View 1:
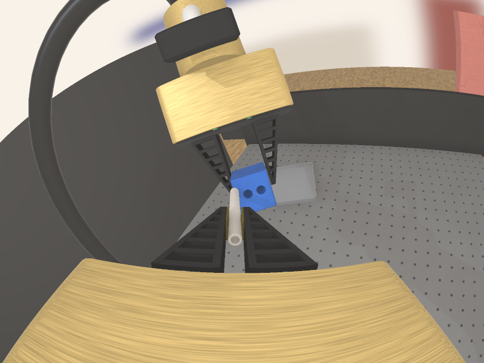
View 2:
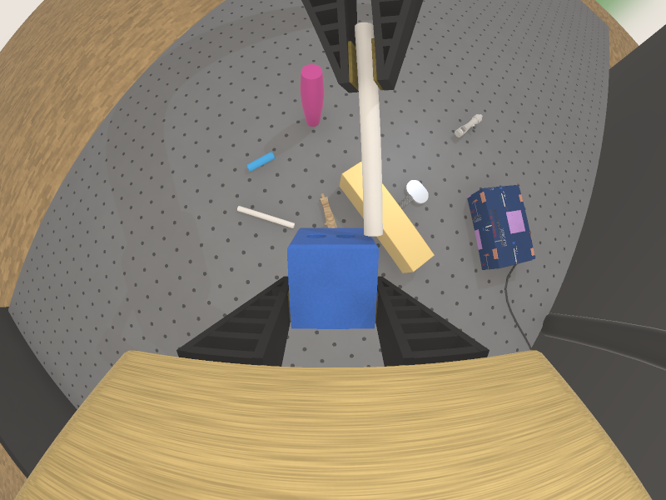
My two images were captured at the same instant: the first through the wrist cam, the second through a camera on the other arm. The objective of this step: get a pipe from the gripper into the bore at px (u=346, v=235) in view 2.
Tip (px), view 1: (234, 191)
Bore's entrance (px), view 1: (247, 194)
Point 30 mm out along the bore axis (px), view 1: (249, 207)
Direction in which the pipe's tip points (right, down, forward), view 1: [-0.04, -0.25, 0.97]
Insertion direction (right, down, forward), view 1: [0.00, -0.29, 0.96]
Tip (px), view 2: (373, 234)
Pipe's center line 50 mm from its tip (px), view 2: (369, 108)
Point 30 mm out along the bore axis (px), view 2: (346, 164)
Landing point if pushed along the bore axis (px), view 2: (373, 239)
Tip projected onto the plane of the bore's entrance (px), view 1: (234, 190)
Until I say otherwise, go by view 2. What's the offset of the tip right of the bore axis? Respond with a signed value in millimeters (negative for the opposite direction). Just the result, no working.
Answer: 11.2
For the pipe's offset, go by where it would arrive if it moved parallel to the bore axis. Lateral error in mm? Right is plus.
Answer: 11.2 mm
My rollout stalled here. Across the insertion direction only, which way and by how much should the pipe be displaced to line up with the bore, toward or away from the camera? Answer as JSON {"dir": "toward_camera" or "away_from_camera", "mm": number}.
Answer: {"dir": "away_from_camera", "mm": 5.7}
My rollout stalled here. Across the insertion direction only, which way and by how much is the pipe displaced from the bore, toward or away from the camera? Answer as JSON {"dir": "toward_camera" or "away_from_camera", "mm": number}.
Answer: {"dir": "toward_camera", "mm": 5.7}
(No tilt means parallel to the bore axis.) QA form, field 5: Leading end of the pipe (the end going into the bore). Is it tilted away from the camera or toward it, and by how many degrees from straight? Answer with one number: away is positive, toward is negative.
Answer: 2°
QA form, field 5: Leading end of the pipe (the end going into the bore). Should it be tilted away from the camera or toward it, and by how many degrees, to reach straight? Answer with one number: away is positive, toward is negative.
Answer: -2°
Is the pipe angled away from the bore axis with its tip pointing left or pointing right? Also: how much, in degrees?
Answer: Right, 2°
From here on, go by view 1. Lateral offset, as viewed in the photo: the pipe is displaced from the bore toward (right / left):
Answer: Left
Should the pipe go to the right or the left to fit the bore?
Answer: It should go to the right.
